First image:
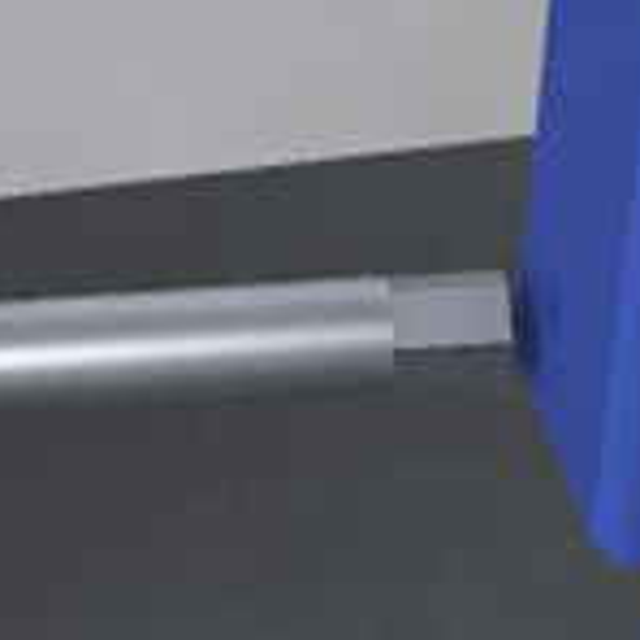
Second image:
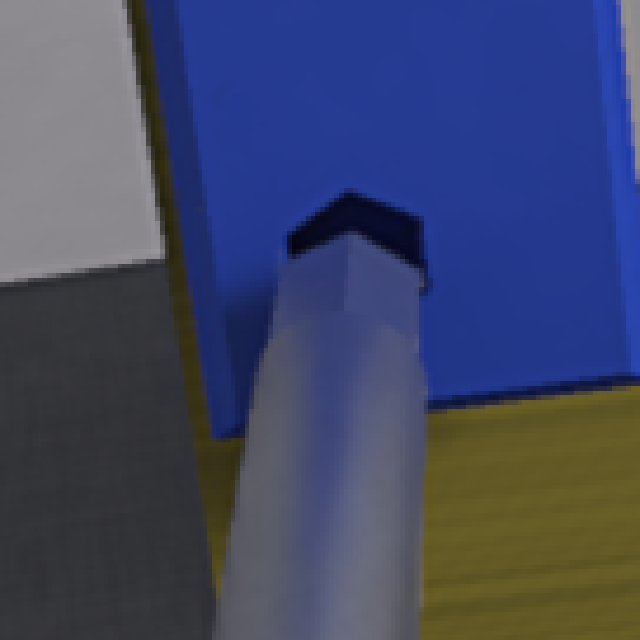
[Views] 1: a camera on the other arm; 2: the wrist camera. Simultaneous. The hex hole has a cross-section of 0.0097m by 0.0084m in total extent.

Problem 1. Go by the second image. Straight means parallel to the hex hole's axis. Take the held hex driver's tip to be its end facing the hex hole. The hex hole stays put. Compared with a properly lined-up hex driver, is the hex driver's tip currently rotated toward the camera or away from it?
The tip is rotated 4.0° toward the camera.
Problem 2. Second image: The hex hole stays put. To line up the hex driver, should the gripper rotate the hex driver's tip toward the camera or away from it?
Rotate the tip 4.0° away from the camera.
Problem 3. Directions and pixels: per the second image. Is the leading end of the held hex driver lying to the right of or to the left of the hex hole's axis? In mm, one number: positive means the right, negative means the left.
-1
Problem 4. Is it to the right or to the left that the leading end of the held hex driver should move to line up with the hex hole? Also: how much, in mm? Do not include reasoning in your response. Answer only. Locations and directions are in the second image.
right, 1 mm
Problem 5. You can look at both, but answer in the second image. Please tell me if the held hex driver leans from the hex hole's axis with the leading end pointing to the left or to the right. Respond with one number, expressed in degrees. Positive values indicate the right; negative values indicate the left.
7.8
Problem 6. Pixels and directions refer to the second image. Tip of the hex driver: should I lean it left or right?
Left.
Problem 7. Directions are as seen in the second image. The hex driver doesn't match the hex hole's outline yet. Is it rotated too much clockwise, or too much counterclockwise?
It's rotated too much clockwise.
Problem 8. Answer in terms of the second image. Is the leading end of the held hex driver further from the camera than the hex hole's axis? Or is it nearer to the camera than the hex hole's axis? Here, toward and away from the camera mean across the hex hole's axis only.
further
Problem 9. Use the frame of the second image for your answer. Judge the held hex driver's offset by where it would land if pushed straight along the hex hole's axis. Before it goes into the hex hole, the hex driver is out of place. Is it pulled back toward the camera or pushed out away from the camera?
Pushed out
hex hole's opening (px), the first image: [549, 318]
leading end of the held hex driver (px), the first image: [512, 326]
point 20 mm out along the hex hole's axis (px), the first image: [306, 339]
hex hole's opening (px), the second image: [358, 263]
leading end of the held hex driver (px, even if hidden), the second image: [350, 298]
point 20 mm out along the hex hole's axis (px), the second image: [387, 414]
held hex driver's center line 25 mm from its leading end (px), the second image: [325, 547]
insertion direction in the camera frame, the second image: [0.00, -0.24, 0.97]
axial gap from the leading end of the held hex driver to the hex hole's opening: 3 mm
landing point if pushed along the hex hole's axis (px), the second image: [347, 279]
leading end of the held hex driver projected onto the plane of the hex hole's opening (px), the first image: [545, 323]
